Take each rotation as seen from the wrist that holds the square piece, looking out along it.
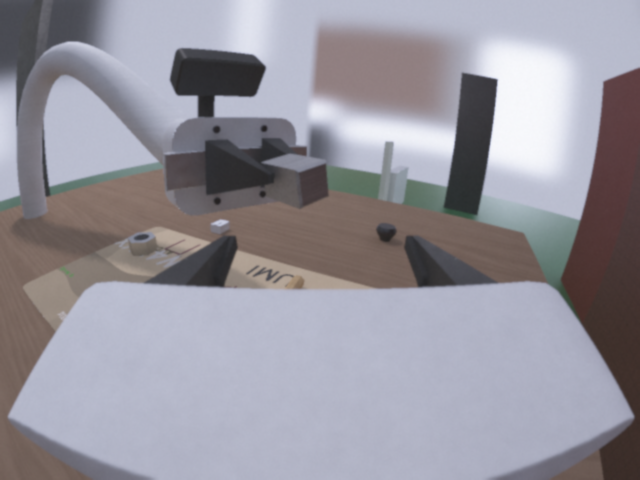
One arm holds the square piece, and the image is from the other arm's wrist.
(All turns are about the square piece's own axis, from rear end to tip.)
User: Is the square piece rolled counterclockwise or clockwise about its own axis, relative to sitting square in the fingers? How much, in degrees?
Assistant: clockwise, 11°

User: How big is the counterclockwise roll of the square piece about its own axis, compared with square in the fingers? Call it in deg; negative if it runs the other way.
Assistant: -11
